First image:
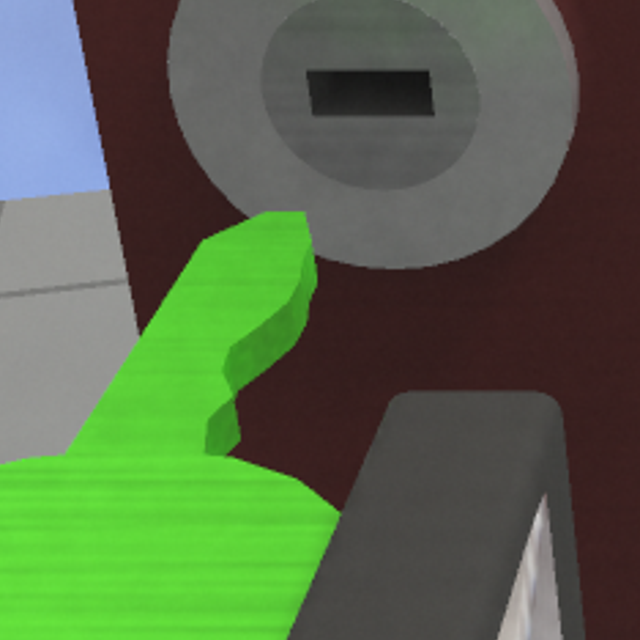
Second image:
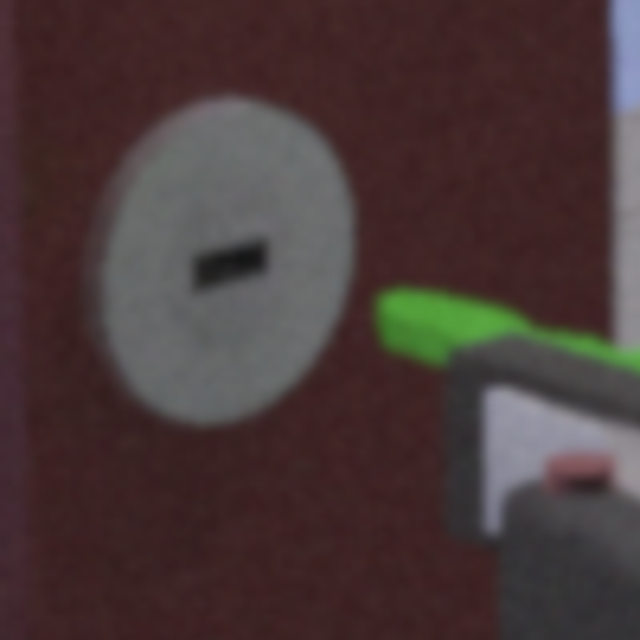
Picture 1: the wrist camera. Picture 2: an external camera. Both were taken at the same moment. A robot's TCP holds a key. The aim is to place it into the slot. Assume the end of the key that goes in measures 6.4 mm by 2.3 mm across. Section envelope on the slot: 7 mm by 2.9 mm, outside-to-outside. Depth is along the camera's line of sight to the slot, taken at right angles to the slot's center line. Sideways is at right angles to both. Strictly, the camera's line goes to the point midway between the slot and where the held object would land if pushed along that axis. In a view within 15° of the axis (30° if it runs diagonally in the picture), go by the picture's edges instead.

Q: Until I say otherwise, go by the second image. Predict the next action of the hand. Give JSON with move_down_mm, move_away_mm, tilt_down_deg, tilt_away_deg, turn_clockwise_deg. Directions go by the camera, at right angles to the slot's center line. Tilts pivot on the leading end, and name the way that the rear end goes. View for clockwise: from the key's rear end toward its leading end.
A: {"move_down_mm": 0.2, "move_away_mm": 0.0, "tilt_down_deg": 0, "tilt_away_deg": 0, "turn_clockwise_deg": 0}
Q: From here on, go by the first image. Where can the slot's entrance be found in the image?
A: (370, 93)
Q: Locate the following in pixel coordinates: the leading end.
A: (288, 232)
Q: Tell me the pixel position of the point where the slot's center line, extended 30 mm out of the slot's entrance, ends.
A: (209, 371)
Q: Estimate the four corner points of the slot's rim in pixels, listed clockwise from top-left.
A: (305, 69), (429, 69), (435, 116), (312, 116)
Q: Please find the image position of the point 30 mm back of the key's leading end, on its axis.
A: (74, 601)
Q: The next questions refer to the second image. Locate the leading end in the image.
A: (392, 311)
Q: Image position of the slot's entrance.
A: (230, 264)
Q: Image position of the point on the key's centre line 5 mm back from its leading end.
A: (441, 326)
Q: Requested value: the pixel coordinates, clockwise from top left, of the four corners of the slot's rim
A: (192, 254), (268, 235), (268, 274), (192, 294)
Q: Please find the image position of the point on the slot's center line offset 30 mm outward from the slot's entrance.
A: (519, 352)
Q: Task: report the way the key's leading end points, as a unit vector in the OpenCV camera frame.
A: [-0.76, -0.20, 0.62]
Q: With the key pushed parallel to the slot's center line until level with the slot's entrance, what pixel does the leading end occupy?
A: (231, 261)
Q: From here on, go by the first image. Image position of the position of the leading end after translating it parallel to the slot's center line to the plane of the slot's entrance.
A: (371, 89)
